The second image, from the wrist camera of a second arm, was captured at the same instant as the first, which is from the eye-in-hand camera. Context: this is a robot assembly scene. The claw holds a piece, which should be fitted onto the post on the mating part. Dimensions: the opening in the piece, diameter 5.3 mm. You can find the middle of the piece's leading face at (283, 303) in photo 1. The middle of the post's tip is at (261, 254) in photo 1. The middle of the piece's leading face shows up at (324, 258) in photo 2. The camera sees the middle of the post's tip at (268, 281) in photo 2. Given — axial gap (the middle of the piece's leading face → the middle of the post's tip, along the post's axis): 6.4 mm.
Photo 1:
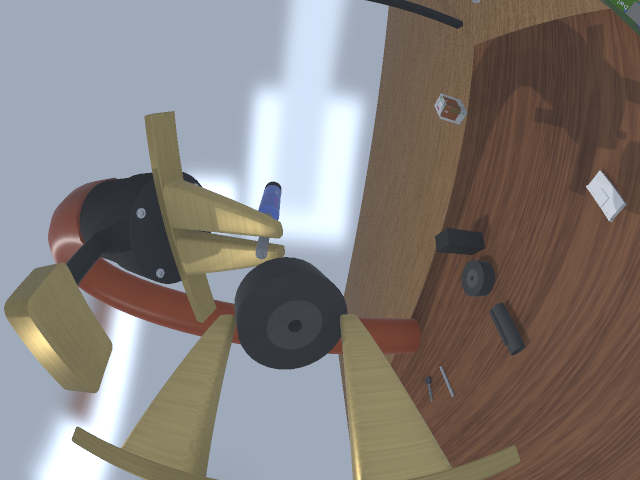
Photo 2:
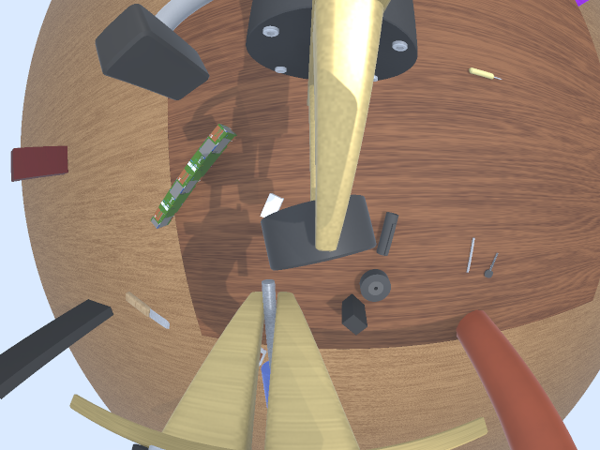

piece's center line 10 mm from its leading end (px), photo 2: (318, 232)
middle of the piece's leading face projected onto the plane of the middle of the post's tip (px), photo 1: (283, 293)

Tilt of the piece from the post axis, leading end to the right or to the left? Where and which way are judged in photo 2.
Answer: right

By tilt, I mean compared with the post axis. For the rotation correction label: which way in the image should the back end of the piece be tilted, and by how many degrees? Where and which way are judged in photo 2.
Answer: Right, 11°
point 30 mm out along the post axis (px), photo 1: (253, 304)
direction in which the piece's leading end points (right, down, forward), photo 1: [-0.35, -0.22, 0.91]
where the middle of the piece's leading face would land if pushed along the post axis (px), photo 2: (324, 274)

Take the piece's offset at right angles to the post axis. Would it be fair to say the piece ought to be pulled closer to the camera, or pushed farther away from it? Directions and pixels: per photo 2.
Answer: pulled
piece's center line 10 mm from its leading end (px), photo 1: (289, 314)
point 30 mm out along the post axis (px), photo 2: (264, 197)

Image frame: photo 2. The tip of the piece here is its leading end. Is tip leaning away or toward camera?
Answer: toward

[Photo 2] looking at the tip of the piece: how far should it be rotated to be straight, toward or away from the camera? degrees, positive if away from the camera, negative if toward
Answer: +15°

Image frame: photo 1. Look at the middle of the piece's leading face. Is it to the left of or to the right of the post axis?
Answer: right

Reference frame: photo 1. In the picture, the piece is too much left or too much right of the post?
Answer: Too much right
